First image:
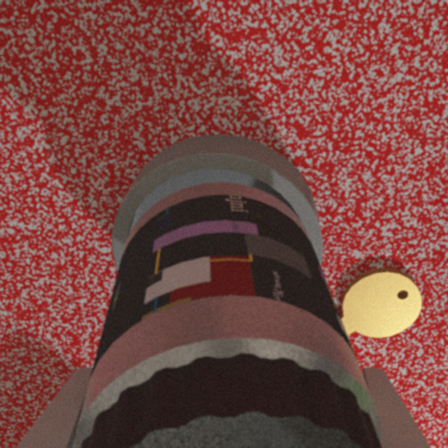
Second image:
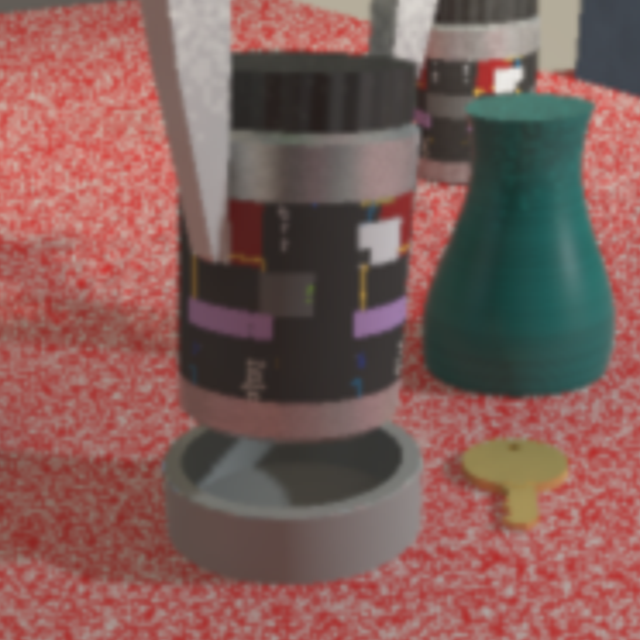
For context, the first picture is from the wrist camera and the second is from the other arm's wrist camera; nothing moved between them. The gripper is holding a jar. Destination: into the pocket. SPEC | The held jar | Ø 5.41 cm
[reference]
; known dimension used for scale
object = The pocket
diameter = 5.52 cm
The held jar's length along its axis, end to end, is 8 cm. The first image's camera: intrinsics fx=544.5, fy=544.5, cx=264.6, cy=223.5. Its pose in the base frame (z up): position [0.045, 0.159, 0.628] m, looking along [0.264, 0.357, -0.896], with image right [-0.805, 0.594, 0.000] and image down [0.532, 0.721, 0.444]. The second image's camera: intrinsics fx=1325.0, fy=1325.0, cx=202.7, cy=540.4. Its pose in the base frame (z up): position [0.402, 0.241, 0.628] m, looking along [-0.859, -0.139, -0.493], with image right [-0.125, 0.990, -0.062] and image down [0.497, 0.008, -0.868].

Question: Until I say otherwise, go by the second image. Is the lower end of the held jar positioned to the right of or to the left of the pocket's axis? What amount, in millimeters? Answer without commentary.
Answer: Left, 0.6 mm
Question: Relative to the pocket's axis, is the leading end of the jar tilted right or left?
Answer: Left
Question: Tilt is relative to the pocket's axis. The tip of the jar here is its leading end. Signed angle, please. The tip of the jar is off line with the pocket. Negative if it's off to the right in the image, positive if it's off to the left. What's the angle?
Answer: 4°
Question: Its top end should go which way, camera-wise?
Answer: Toward the camera.
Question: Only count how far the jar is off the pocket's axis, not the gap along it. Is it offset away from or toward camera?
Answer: Away
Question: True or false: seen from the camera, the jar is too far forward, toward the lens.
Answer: False
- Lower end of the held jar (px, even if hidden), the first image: (219, 268)
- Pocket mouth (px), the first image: (217, 253)
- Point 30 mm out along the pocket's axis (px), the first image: (208, 311)
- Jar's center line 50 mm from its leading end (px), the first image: (227, 394)
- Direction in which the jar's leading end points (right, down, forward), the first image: [-0.11, -0.44, 0.89]
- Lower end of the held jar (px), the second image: (287, 407)
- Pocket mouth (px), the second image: (291, 455)
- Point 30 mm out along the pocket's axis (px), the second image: (287, 342)
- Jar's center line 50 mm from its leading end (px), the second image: (295, 201)
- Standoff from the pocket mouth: 12.0 mm
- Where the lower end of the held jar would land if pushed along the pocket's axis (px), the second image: (288, 451)
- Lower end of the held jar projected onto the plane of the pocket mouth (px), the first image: (222, 247)
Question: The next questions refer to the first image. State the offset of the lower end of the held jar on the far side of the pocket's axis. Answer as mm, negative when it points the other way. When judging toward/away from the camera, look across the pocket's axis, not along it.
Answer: -2.4
